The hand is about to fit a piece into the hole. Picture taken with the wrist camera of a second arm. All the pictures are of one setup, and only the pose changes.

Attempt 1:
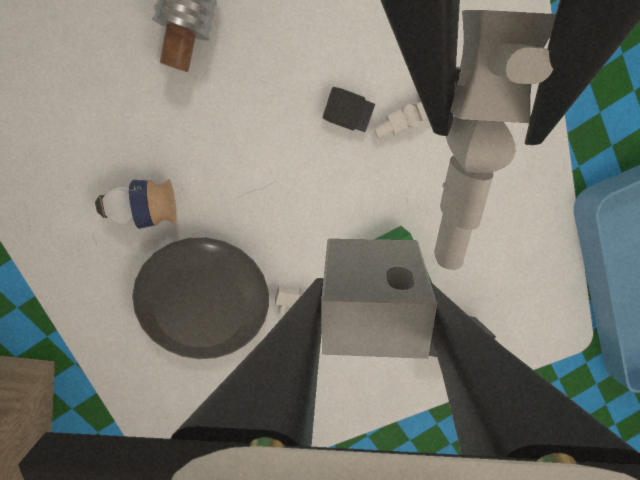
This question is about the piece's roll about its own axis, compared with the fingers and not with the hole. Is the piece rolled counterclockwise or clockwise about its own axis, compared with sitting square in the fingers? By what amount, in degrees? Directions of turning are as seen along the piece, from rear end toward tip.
24 degrees counterclockwise

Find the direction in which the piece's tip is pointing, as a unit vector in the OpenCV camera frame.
[-0.05, 0.87, 0.50]

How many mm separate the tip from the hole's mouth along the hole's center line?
5.4 mm

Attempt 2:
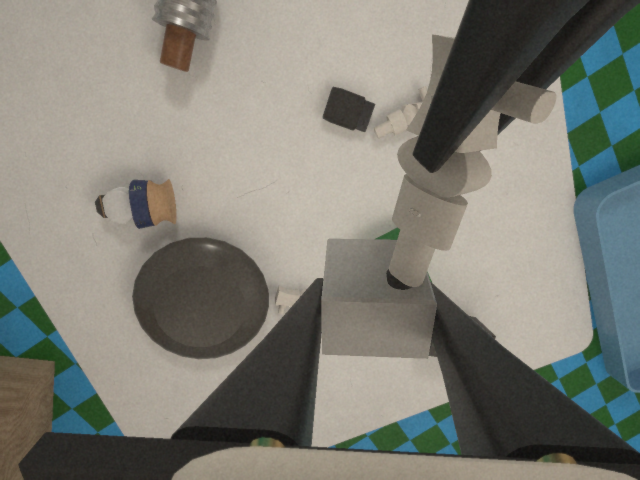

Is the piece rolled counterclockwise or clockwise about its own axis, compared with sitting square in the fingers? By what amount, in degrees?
6 degrees clockwise

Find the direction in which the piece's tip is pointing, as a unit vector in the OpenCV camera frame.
[-0.16, 0.85, 0.51]

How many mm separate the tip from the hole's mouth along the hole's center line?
1.2 mm

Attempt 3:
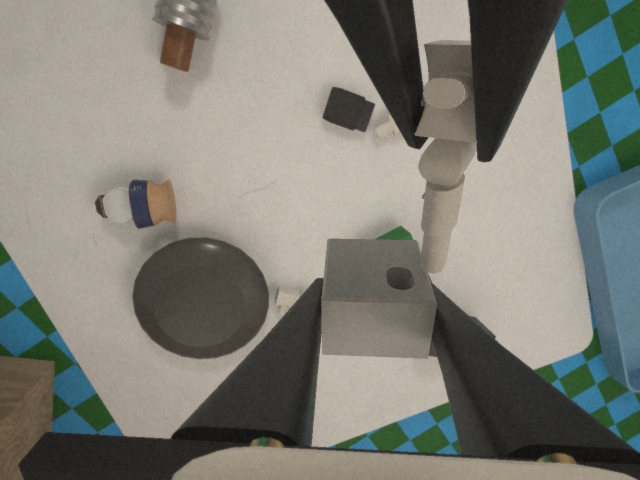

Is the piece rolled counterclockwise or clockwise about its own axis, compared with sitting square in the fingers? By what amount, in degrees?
12 degrees counterclockwise

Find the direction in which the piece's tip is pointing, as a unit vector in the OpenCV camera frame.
[0.02, 0.87, 0.50]

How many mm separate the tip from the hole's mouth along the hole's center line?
0.1 mm

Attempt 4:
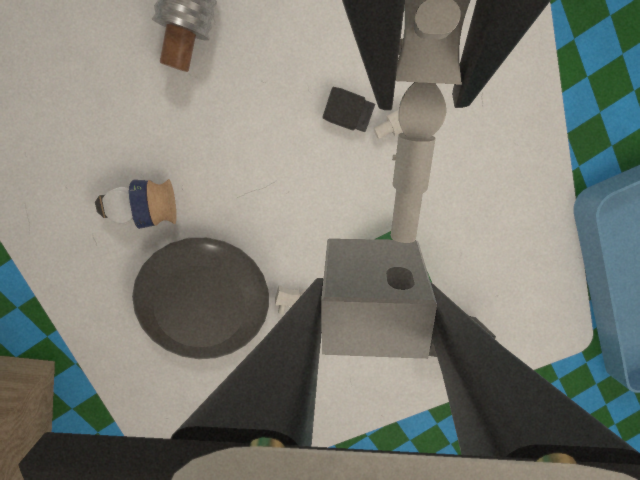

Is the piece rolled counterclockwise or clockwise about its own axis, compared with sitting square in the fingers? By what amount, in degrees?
7 degrees clockwise

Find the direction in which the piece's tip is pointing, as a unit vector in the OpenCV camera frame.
[-0.05, 0.93, 0.38]

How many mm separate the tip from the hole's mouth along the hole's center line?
10.5 mm

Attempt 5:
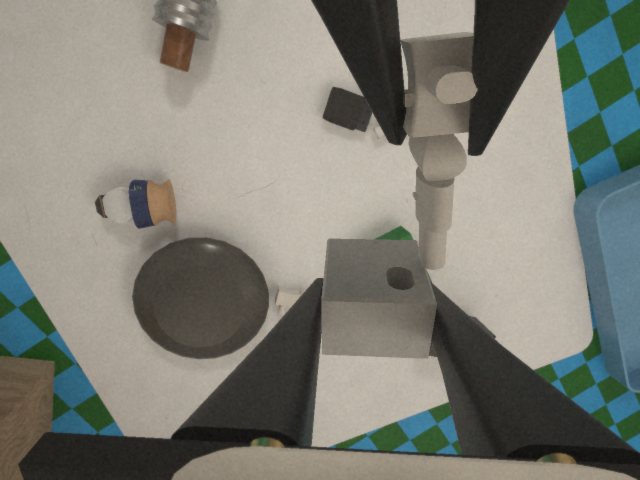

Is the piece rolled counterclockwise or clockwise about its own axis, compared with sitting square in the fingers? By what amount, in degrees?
28 degrees counterclockwise

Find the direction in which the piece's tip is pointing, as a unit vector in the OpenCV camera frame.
[0.11, 0.87, 0.49]

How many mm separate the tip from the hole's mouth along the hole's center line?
1.4 mm
